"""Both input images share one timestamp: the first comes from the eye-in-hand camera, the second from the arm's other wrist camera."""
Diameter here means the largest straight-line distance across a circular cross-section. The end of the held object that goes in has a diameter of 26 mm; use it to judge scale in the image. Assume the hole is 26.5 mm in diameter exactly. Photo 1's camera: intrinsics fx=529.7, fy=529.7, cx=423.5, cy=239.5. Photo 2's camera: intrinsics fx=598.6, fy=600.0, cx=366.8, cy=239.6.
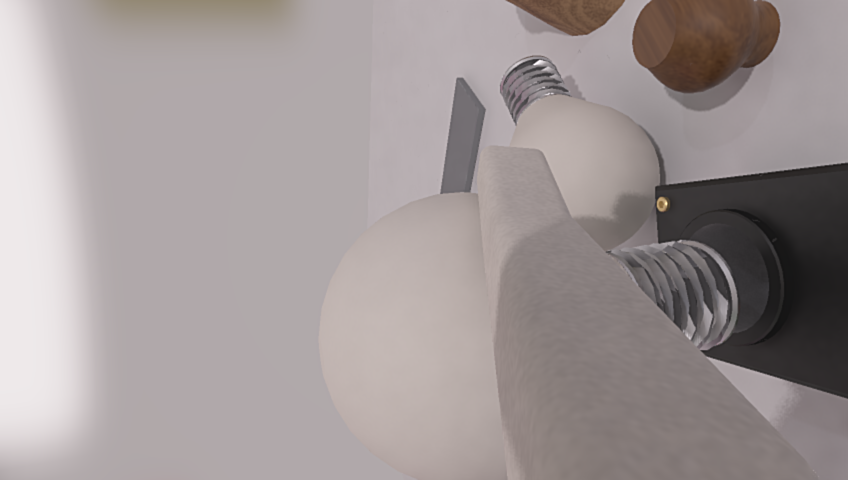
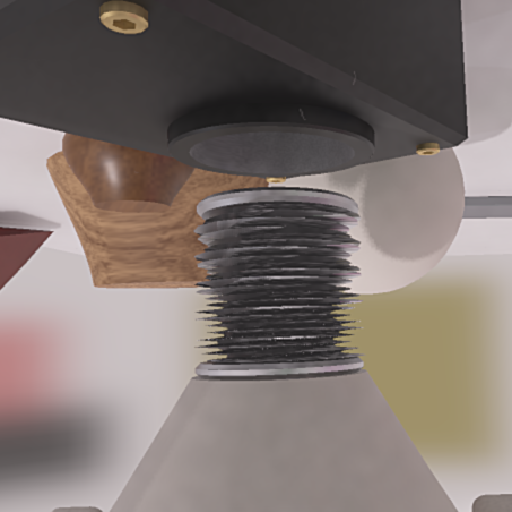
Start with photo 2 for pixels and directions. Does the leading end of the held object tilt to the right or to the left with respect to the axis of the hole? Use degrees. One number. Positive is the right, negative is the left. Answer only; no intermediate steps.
0
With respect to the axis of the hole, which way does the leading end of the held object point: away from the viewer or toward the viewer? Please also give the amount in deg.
away, 2°
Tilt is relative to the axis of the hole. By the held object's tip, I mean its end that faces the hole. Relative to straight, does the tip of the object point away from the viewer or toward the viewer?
away
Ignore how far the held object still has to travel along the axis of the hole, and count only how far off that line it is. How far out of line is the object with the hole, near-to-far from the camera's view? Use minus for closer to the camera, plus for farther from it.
-3.0 mm
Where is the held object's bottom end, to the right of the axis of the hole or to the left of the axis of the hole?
right
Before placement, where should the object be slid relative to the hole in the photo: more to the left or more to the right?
It should be slid more to the left.
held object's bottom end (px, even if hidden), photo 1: [697, 293]
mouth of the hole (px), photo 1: [720, 277]
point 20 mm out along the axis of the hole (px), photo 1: [650, 287]
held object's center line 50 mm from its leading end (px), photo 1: [504, 326]
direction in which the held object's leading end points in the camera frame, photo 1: [0.95, -0.11, 0.28]
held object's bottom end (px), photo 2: [279, 204]
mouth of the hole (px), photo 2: [273, 155]
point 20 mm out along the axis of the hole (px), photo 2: [276, 278]
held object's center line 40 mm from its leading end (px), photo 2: [282, 470]
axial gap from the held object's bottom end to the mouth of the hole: 8.6 mm
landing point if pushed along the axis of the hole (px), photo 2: [278, 150]
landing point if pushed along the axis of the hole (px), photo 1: [727, 289]
